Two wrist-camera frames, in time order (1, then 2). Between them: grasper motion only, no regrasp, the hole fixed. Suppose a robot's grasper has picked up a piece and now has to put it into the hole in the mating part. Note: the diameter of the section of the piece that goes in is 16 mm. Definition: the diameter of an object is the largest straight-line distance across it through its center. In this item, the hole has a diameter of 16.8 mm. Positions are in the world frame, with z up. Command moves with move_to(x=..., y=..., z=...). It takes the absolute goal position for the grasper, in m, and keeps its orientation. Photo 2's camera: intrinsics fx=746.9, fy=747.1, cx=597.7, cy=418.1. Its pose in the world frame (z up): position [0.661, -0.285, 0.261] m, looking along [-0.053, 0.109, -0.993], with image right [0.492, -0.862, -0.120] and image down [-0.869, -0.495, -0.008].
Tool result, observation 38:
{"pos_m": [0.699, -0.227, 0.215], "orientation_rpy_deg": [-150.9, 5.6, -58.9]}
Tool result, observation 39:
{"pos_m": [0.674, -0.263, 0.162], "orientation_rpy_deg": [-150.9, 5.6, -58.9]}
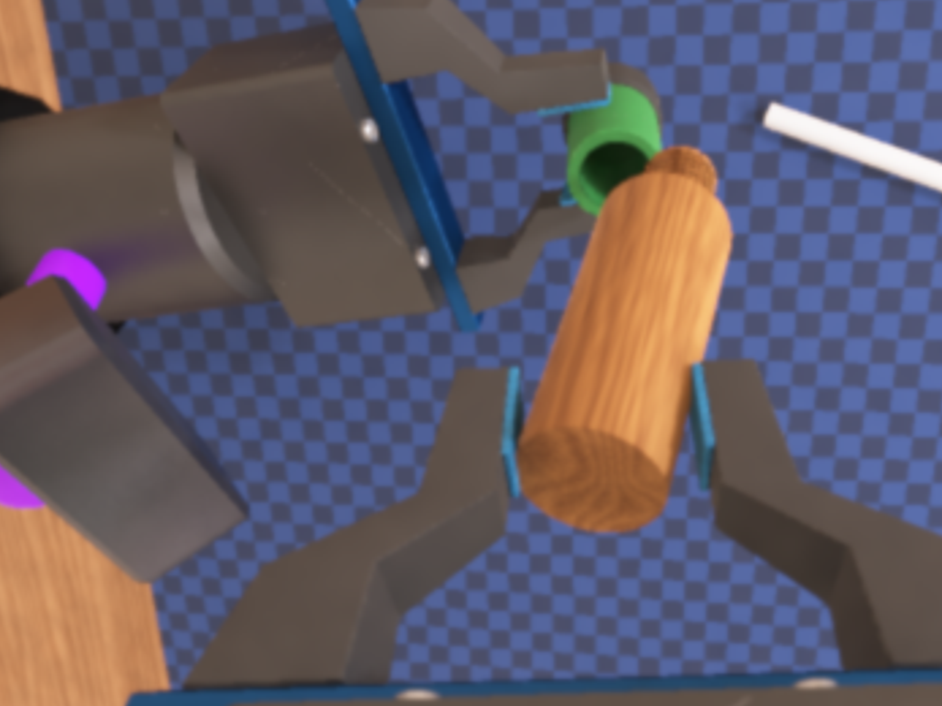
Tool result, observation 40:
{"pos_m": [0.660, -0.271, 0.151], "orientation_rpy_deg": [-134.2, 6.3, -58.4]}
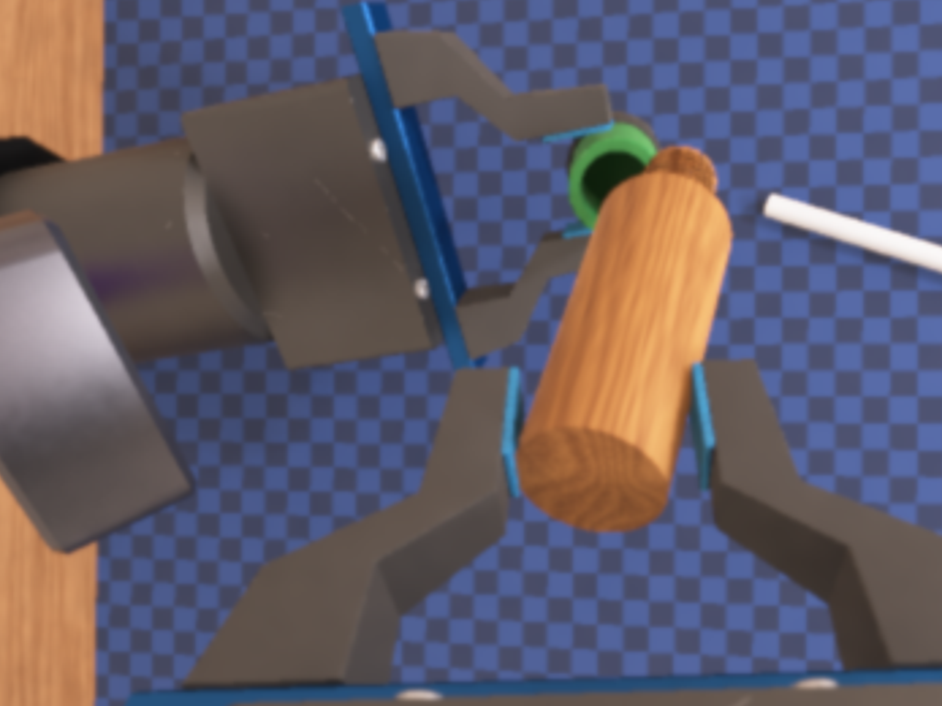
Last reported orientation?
[-134.2, 6.3, -58.4]
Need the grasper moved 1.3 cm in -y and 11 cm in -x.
move_to(x=0.550, y=-0.284, z=0.151)
